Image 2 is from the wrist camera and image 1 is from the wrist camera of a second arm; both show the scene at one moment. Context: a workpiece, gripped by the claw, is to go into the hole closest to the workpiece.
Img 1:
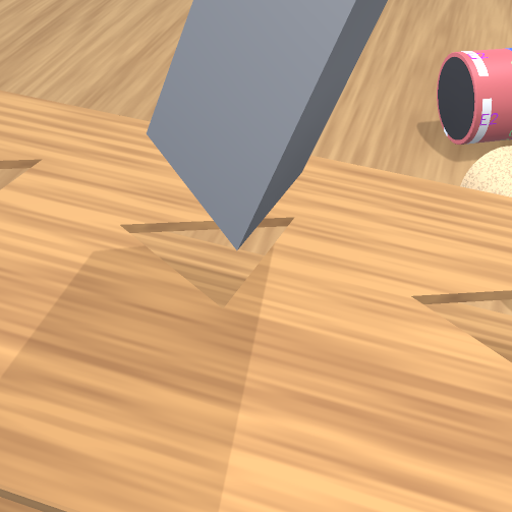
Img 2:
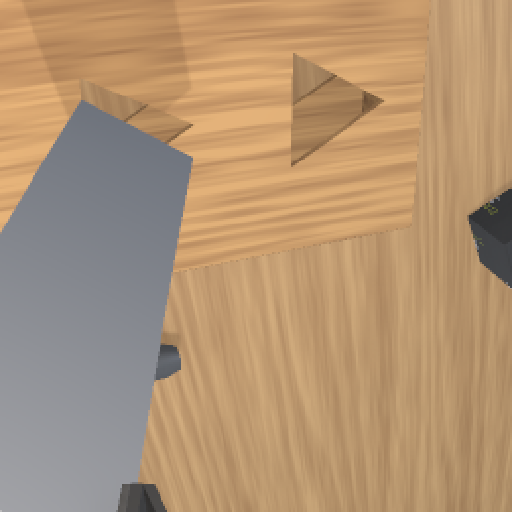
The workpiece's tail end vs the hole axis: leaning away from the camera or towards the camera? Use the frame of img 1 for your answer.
Towards
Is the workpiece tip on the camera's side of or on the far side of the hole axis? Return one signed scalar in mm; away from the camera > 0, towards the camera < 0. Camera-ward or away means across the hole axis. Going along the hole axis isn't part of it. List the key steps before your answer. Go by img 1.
Img 1: leading end at [227, 188], hole at [212, 247]
Img 2: leading end at [122, 156], hole at [121, 135]
Let g be the gap along the axis, d the offset away from img 1's camera, and s the offset to the right in img 1
s ≈ 2.8 mm
In img 1 it looks 10.9 mm out along the axis: 0.85 g + 0.53 d = 10.9
In img 2 it looks 4.6 mm out along the axis: 0.4 g + 0.92 d - 0.03 s = 4.6
Solving: g = 13.2 mm, d = -0.7 mm
So: -0.7
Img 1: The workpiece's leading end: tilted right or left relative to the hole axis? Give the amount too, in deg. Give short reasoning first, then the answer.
Leading end at [227, 188]
30 mm back along its center line: [287, 53]
If it were straight, that would be at [228, 30]
The difference has a component of 58.1 px right
At about 6.01 px/mm, that's 58.1 / 6.01 = 9.7 mm
Its tail end leans asin(9.7 / 30) = 19° that way, so its leading end points left
So: Left, 19°
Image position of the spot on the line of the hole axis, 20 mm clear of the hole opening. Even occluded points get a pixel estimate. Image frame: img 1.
[212, 154]
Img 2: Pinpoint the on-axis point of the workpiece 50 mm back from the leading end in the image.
[85, 252]
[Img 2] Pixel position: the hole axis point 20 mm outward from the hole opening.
[139, 162]
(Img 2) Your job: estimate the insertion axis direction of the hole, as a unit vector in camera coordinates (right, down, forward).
[-0.36, -0.47, 0.81]
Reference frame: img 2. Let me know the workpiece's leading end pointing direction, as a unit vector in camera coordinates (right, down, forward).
[0.00, -0.49, 0.87]
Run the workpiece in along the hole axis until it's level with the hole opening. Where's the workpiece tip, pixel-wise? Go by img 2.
[111, 138]
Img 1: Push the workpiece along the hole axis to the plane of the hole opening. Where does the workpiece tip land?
[227, 249]
